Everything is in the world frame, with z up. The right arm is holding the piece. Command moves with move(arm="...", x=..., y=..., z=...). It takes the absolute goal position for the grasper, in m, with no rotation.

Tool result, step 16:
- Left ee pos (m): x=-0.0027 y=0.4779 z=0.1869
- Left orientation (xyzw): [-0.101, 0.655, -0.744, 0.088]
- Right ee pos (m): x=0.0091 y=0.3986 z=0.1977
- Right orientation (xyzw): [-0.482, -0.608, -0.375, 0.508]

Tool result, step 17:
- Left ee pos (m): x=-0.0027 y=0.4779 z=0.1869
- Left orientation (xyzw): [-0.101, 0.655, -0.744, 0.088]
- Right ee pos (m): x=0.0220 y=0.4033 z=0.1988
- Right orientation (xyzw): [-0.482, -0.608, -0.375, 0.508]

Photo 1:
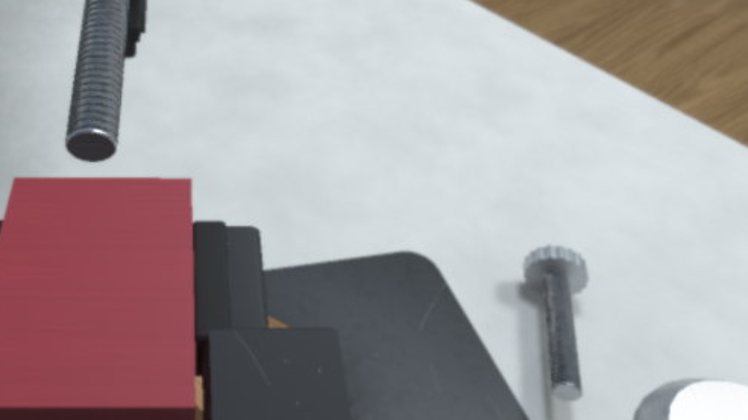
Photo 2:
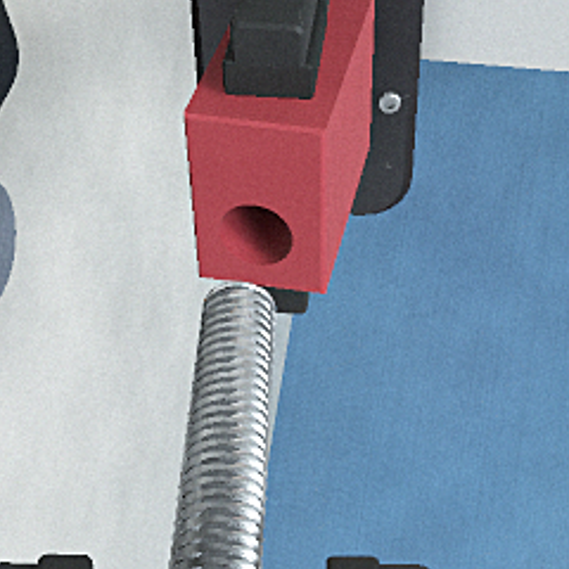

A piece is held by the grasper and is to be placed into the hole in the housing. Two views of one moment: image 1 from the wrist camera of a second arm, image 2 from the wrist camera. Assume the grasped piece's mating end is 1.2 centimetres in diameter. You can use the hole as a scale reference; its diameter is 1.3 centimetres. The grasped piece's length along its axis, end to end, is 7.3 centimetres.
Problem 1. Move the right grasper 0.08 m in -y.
move(arm="right", x=0.0220, y=0.3233, z=0.1988)
